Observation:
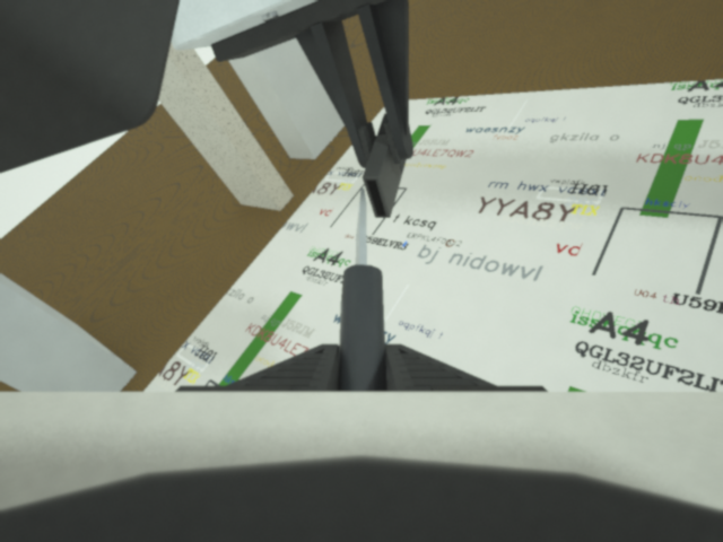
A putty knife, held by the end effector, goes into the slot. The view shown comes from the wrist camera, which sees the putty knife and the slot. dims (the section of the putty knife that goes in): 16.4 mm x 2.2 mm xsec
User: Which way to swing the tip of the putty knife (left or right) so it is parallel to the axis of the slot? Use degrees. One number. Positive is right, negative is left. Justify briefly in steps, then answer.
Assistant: Tip at (360, 203)
50 mm back along its center line: (360, 328)
If it were straight, that would be at (318, 331)
The difference has a component of 38.9 px right
At about 3.57 px/mm, that's 38.9 / 3.57 = 10.9 mm
Its back end leans asin(10.9 / 50) = 13° that way, so its tip points left
=> 13
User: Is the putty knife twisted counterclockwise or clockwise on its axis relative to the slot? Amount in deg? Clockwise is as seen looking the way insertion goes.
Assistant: 19 degrees clockwise
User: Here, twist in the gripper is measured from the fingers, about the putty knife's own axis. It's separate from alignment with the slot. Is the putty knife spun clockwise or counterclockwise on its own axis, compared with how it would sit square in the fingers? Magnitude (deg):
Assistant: 5 degrees clockwise
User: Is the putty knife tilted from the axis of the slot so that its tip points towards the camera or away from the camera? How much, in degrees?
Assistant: 8 degrees away
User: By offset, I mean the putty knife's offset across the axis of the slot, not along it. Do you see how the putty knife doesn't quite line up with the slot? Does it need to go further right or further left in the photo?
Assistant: It needs to go further right.
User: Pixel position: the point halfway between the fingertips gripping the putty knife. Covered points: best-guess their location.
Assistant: (361, 366)
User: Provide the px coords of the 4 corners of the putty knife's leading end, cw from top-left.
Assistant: (361, 188), (364, 188), (360, 218), (357, 218)
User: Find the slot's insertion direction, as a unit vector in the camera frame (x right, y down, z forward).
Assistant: [0.24, -0.81, 0.53]
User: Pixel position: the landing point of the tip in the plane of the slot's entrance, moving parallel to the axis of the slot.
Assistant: (363, 197)
